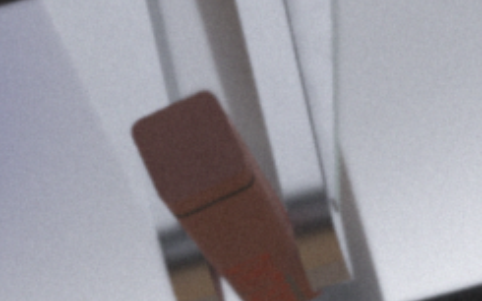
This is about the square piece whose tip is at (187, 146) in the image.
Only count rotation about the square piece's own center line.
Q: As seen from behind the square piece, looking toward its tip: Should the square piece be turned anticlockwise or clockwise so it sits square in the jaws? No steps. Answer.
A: Anticlockwise

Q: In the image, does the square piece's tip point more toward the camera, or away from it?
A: Toward

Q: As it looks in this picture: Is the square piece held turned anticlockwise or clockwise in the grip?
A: Anticlockwise

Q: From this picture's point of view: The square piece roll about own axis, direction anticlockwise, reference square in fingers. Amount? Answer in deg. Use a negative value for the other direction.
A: 10

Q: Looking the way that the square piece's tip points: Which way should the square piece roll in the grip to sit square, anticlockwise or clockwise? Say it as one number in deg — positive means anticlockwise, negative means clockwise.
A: 10
